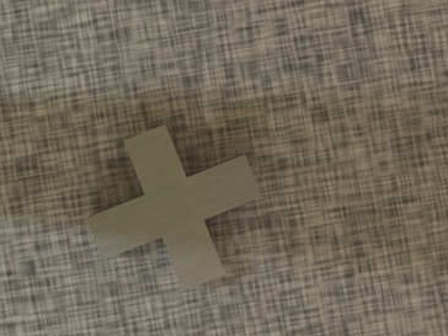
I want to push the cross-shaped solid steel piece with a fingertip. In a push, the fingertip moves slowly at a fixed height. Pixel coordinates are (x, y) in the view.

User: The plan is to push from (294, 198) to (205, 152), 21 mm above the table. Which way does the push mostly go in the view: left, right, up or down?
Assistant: left

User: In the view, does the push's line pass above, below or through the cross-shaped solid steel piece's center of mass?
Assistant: Above it

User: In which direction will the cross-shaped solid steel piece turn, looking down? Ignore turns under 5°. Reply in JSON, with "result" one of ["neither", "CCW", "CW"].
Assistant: {"result": "CCW"}
